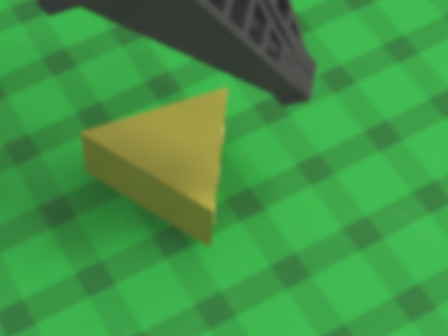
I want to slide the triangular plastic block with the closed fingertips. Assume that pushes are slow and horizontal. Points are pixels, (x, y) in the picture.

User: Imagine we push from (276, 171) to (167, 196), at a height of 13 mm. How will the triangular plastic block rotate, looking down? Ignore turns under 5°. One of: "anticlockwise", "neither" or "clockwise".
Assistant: clockwise
